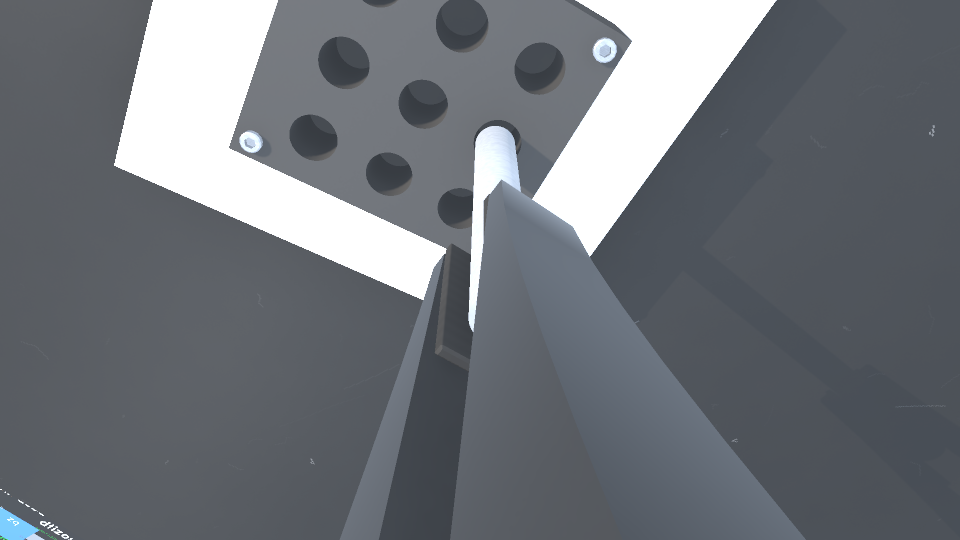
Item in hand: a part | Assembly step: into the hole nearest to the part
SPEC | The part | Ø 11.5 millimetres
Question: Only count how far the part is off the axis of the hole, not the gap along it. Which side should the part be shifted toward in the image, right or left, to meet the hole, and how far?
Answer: Right, 0.7 mm
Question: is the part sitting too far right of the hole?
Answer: no
